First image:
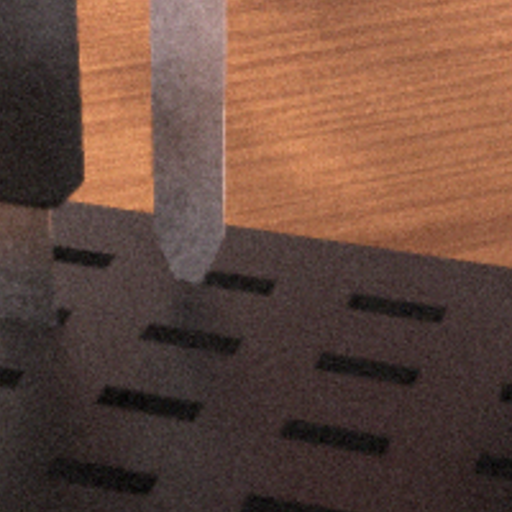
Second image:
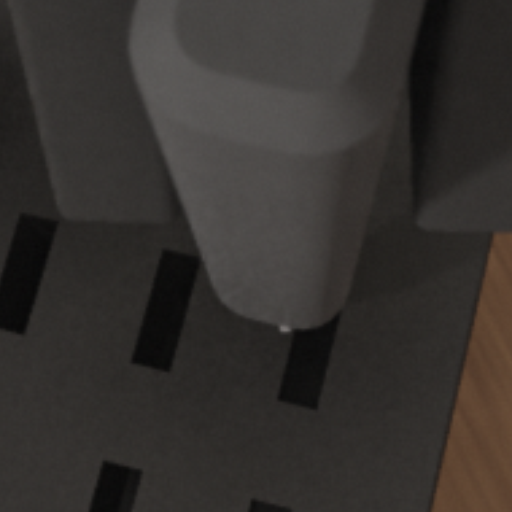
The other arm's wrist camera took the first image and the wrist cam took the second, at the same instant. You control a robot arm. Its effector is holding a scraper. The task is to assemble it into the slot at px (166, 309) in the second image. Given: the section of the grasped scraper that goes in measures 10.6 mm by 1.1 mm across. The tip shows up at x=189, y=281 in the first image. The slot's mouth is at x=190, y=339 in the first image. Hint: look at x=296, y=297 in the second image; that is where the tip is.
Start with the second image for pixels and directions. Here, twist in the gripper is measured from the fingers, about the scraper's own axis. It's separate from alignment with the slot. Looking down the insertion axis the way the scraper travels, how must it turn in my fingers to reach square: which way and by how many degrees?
Counterclockwise, 13 degrees

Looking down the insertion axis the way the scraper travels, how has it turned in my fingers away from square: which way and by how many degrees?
Clockwise, 13 degrees

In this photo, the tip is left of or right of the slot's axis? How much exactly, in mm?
15.6 mm right

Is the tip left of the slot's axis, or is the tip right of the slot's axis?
right

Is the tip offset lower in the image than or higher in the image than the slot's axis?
higher

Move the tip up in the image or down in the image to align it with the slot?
down

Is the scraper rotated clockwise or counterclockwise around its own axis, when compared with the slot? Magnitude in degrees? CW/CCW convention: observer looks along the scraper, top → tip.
0 degrees
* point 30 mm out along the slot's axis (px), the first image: x=189, y=139
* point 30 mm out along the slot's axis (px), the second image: x=138, y=265
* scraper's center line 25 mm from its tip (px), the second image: x=296, y=260
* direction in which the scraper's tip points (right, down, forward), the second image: [-0.01, 0.22, 0.97]
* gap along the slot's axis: 0.8 mm
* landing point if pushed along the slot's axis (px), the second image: x=296, y=298
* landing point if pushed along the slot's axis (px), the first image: x=189, y=285
